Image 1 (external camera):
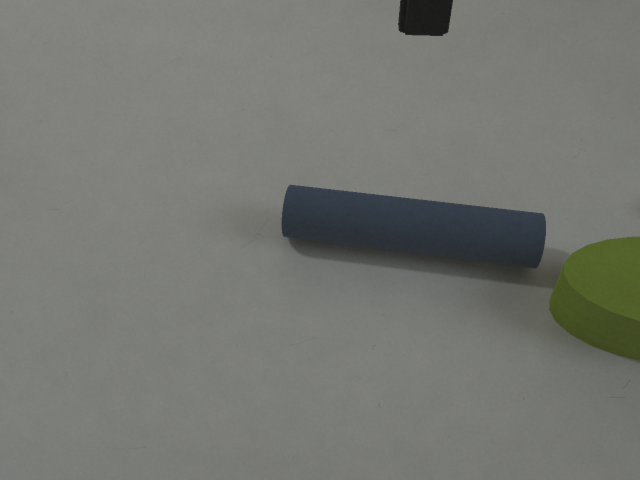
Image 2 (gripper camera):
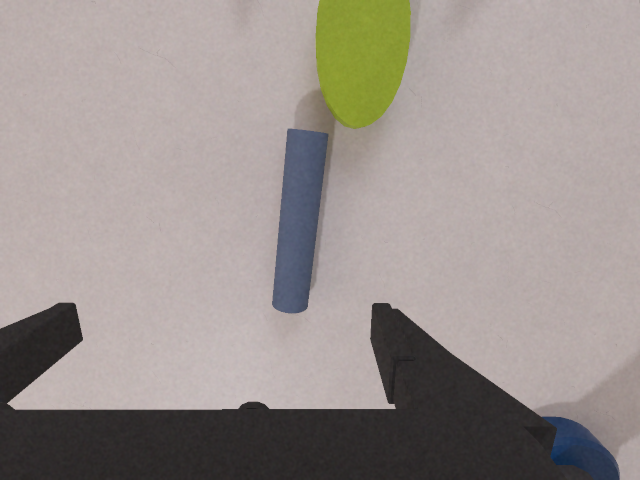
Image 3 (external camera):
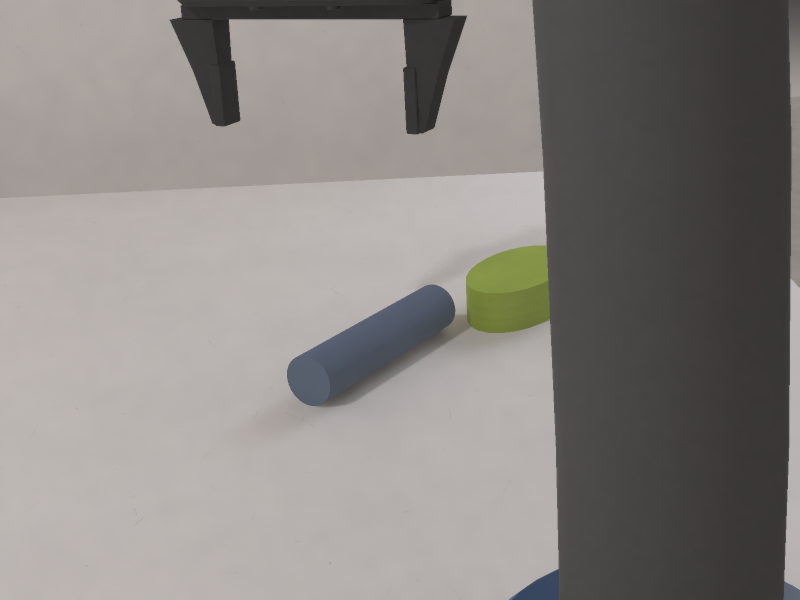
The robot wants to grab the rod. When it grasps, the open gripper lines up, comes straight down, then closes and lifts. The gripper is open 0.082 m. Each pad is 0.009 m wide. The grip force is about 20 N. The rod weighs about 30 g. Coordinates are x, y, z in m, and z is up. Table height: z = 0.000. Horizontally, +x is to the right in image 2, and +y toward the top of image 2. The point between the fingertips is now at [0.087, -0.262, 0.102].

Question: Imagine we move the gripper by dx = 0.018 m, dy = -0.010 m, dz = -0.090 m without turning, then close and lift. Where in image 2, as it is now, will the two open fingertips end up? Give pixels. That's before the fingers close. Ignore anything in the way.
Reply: [229, 253] and [377, 254]

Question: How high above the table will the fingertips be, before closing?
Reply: 0.012 m

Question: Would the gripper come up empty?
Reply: No.

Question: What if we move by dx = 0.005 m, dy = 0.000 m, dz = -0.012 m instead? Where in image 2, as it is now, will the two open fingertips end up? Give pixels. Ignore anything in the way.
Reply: [121, 302] and [380, 303]

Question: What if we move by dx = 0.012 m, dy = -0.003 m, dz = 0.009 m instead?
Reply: [105, 348] and [419, 348]

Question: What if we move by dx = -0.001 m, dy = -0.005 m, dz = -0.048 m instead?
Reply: [157, 273] and [349, 274]

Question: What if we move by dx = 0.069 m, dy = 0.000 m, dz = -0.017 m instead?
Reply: [322, 293] and [565, 294]

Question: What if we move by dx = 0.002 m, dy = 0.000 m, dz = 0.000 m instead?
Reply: [89, 321] and [379, 321]

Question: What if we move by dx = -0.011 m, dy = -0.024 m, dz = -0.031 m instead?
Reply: [118, 336] and [329, 336]

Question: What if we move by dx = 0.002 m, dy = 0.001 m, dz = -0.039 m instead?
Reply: [152, 270] and [360, 270]

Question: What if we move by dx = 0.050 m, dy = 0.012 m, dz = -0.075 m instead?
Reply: [282, 220] and [448, 221]
